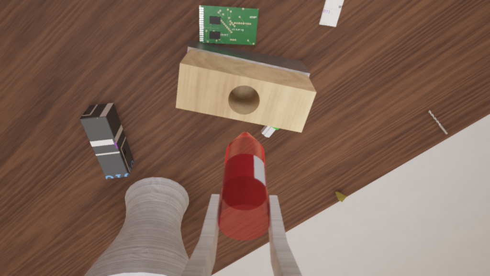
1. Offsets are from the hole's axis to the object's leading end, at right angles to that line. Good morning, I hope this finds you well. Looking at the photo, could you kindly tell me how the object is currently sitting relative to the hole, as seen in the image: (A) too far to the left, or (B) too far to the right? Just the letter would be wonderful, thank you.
B
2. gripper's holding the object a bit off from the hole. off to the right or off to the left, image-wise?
to the right
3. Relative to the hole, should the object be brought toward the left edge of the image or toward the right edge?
It should be brought toward the left edge.
